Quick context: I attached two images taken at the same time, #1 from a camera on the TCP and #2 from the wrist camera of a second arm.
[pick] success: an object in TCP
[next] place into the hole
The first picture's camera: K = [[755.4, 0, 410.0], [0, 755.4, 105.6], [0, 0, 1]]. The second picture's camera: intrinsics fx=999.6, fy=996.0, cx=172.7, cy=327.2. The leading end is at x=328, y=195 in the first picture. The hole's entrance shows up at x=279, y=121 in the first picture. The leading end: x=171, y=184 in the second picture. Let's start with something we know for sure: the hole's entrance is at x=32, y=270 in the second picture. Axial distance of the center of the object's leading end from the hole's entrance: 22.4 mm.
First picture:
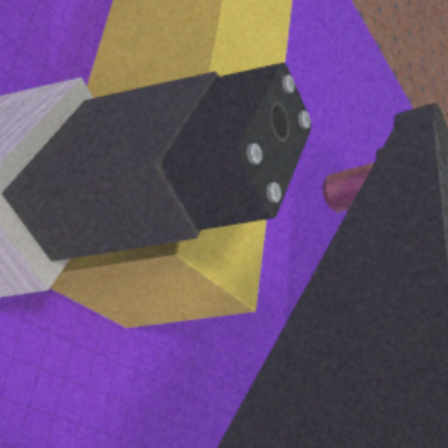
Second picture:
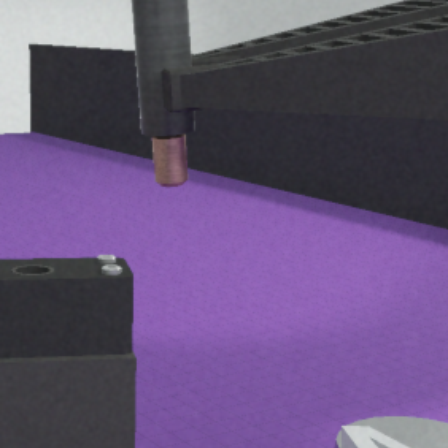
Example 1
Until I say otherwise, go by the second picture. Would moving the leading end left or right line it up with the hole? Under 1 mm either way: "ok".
left
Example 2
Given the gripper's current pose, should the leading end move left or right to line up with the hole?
left
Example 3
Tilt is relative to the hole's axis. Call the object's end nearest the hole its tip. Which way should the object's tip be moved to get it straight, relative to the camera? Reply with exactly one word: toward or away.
toward
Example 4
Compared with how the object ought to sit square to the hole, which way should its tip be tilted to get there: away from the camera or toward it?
Toward it
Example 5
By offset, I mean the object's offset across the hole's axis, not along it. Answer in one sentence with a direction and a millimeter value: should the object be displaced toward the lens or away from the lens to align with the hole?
It should be displaced 3.7 mm toward the lens.
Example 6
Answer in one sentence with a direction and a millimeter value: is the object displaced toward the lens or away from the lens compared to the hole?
It is displaced 3.7 mm away from the lens.
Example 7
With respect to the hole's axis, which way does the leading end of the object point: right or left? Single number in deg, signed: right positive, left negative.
5
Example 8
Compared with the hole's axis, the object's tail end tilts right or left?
left
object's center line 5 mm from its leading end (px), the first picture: x=349, y=189
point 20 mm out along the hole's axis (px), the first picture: x=348, y=108
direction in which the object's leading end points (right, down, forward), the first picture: [-0.94, 0.27, 0.20]
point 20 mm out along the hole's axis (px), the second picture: x=31, y=194
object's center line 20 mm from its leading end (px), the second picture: x=166, y=107
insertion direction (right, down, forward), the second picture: [-0.02, 0.96, 0.29]
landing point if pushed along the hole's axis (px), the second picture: x=170, y=267
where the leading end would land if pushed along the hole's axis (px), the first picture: x=238, y=210
